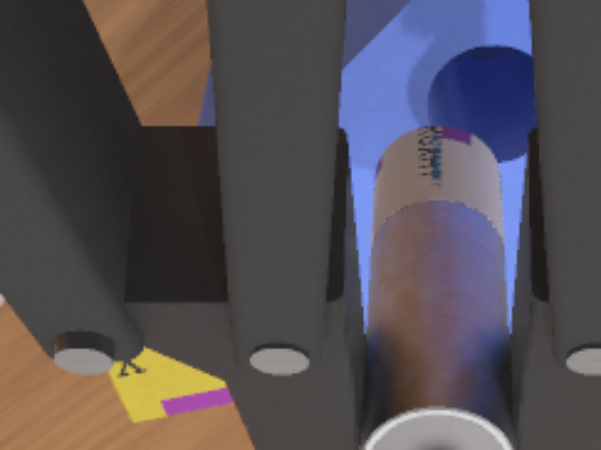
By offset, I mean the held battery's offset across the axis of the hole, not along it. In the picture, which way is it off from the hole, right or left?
left

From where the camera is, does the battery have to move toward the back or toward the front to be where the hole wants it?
front

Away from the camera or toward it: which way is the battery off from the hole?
away

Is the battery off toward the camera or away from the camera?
away from the camera
